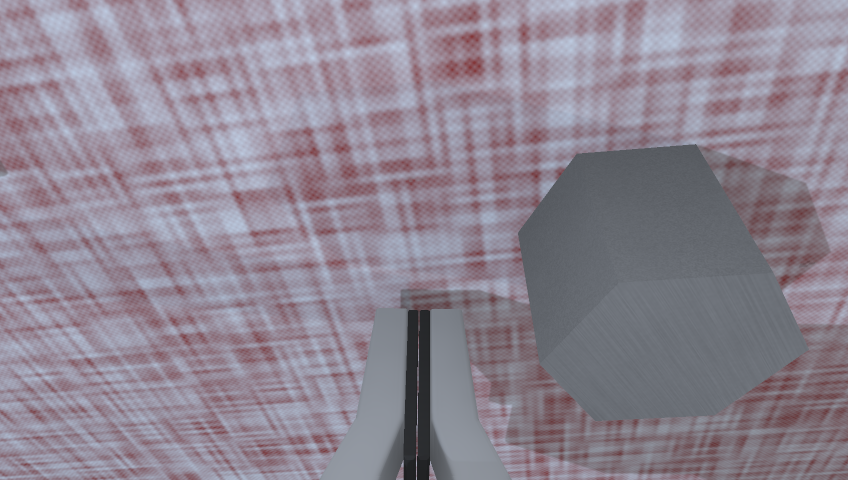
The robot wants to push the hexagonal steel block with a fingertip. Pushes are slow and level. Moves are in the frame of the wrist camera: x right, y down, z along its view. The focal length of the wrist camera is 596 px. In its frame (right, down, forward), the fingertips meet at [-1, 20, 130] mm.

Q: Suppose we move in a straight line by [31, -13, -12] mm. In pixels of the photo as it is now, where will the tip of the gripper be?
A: [577, 273]

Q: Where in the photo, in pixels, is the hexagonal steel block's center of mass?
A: [645, 283]

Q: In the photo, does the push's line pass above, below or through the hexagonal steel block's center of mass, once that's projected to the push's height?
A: Through it

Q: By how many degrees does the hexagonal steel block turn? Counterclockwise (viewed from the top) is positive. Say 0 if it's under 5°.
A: 0
